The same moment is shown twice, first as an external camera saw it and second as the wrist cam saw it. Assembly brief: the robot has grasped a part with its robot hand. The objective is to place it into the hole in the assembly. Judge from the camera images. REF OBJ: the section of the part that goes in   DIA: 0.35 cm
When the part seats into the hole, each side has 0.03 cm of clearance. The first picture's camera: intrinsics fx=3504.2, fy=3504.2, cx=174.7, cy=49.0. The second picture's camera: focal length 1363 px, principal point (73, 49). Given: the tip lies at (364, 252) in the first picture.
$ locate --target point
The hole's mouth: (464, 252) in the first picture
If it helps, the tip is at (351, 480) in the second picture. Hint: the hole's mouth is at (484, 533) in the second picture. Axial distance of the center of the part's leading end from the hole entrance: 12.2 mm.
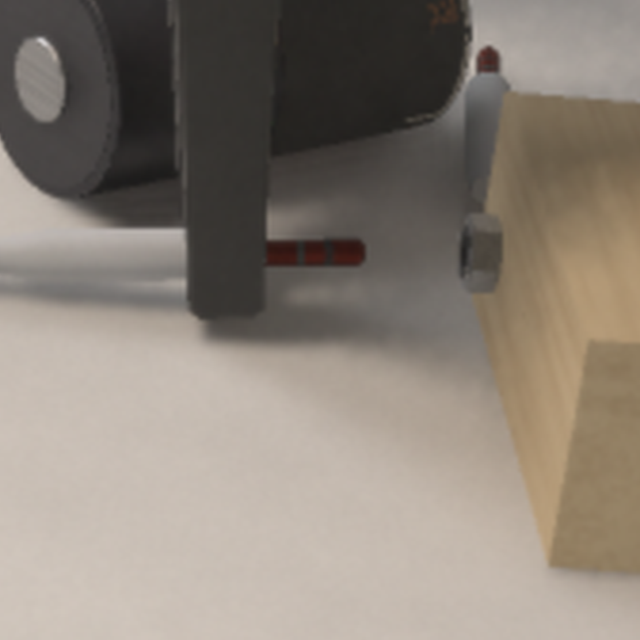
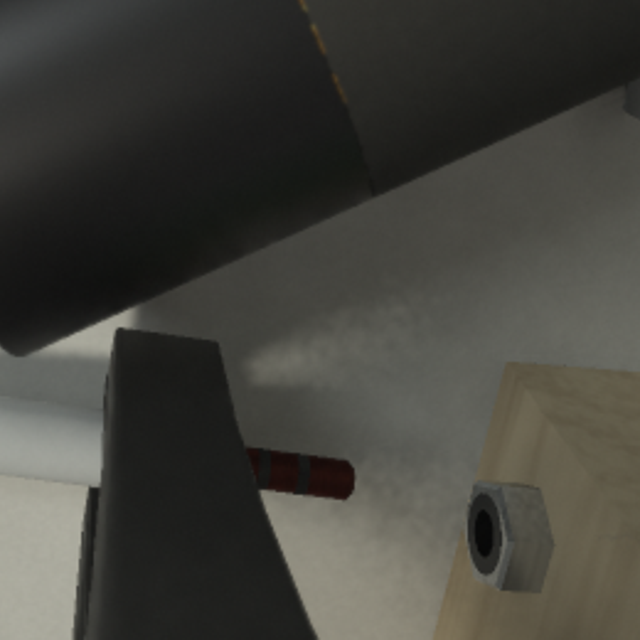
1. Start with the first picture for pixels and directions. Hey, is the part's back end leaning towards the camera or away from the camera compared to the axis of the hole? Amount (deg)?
2.7° away
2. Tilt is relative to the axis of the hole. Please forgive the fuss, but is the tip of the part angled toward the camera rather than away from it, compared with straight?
Yes
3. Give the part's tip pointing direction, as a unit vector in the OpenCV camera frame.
[1.00, -0.01, 0.05]
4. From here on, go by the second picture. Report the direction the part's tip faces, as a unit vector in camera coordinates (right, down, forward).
[0.99, 0.14, 0.03]
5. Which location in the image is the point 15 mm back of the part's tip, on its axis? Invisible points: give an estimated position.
(185, 459)
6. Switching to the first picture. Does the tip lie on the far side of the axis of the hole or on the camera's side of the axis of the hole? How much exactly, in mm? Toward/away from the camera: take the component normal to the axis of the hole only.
3.6 mm to the far side
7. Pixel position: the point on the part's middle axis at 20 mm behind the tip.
(207, 254)
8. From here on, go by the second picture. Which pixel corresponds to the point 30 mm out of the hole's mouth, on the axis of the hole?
(155, 512)
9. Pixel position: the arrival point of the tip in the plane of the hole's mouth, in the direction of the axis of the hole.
(481, 489)
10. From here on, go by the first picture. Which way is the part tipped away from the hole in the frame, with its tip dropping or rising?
rising
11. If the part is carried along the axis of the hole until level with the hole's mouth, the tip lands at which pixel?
(458, 259)
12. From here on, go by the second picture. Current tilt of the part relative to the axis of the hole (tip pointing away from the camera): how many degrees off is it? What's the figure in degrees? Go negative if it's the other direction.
-4.5
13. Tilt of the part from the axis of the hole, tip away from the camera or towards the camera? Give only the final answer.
Towards
